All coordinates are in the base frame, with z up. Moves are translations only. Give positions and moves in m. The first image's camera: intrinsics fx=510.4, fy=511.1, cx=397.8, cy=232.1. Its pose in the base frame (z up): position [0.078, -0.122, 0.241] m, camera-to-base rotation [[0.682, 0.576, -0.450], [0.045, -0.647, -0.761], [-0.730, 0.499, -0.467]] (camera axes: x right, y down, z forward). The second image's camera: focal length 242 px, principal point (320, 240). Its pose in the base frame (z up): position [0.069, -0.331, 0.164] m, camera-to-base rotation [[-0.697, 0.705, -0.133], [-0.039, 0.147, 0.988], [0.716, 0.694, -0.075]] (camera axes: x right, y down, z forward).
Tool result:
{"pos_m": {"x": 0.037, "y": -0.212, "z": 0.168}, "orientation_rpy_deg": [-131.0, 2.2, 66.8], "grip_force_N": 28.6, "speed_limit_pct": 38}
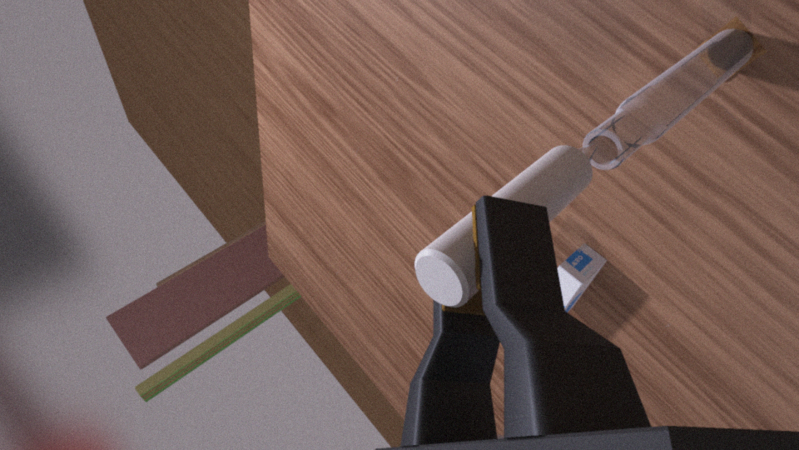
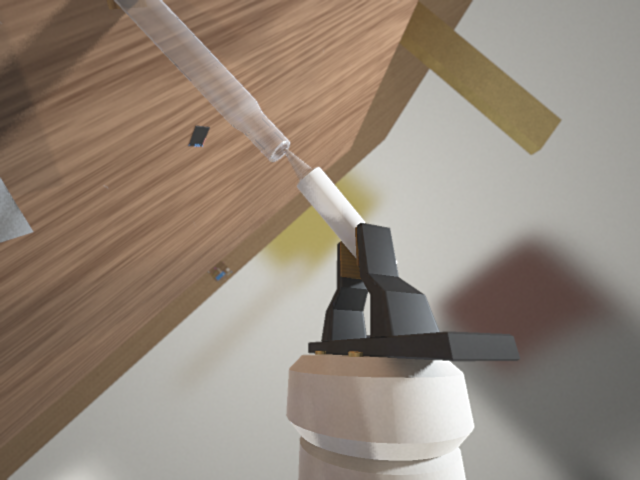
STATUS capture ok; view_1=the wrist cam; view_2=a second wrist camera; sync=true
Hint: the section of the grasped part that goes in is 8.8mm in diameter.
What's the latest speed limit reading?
38%
